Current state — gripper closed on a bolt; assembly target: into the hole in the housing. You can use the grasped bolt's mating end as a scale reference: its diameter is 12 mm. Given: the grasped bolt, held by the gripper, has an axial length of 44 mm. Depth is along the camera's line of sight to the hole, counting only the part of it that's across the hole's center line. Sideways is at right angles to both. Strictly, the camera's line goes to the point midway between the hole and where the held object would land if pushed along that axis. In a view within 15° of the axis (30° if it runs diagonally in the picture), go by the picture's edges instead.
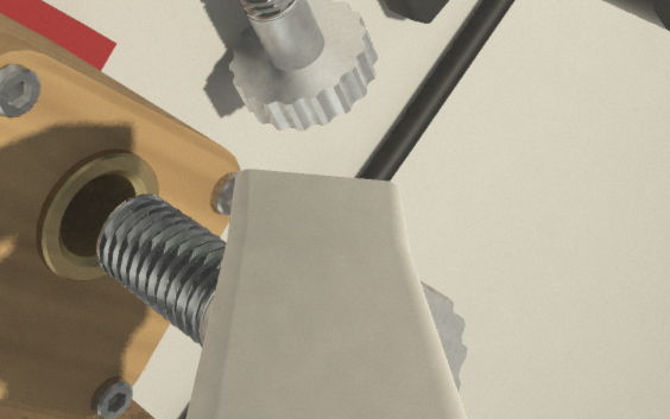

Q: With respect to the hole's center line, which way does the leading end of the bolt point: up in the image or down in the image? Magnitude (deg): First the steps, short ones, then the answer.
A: Leading end at (132,234)
10 mm back along its center line: (180,269)
If it were straight, that would be at (181,269)
The difference has a component of 0.1 px up in the image
At about 8.22 px/mm, that's 0.1 / 8.22 = 0.0 mm
Its back end leans asin(0.0 / 10) = 0° that way
Answer: 0°
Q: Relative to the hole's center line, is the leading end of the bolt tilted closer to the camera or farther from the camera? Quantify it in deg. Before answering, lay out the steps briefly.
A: If it were straight, the bolt would be seen about 48° from end-on
It's seen about 47° from end-on
Its back end leans 48 - 47 = 1° closer to the camera, so its leading end points farther from the camera
Answer: Farther, 1°
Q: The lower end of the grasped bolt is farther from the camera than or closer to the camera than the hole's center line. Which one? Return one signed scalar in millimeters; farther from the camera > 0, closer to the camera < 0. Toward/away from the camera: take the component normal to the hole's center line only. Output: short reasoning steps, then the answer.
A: Leading end at (132,234), hole at (104,219)
Gap along the axis ≈ 9.0 mm
Pushed straight in, it lands at (91,204)
Its miss has a component of 19.3 px closer to the camera
Scale that way ≈ 5.2 px/mm
Offset = 19.3 / 5.2 = 3.7 mm
Answer: -3.7
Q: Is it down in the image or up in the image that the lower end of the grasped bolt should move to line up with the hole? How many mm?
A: Down, 0.6 mm
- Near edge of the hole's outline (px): (78,200)
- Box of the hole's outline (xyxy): [65, 177, 141, 260]
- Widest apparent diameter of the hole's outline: 93 px
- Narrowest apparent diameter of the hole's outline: 63 px
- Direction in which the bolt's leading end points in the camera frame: [-0.68, -0.36, 0.63]
